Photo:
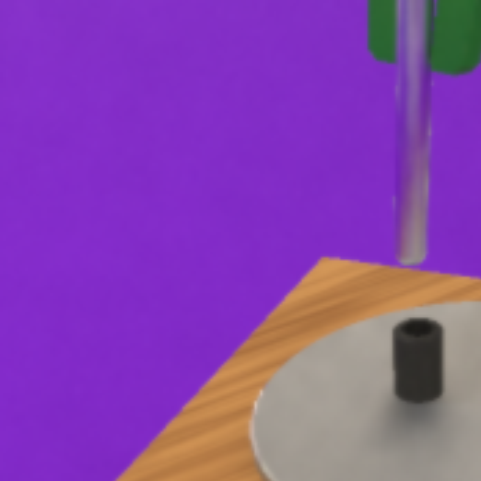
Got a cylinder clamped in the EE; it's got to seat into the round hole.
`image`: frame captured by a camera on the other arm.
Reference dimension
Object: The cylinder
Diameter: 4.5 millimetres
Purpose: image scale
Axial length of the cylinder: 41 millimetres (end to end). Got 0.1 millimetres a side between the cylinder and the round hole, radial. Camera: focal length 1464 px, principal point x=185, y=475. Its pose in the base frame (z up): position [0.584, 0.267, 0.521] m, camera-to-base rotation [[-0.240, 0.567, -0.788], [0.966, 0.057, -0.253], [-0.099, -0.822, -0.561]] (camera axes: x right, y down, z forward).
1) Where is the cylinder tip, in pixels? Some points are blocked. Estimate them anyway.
x=410, y=263
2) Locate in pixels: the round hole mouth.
x=418, y=328
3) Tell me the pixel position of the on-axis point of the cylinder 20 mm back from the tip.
x=413, y=126
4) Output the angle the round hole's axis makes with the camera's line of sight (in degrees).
61
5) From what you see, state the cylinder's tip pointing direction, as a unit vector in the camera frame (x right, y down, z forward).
[0.07, 0.80, 0.60]
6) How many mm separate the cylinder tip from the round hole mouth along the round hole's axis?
10.7 mm
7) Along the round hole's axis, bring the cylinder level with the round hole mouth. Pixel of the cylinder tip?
x=411, y=332
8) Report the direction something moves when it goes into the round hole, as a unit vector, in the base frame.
[0.00, 0.00, -1.00]
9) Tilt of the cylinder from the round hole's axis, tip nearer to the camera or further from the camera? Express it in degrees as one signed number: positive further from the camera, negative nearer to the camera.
2
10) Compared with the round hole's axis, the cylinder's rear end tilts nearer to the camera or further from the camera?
Nearer
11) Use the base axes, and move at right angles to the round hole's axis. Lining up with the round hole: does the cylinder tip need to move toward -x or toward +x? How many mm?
1.2 mm -x
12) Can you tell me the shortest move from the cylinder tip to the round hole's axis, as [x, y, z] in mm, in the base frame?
[-1.2, 0.8, 0.0]
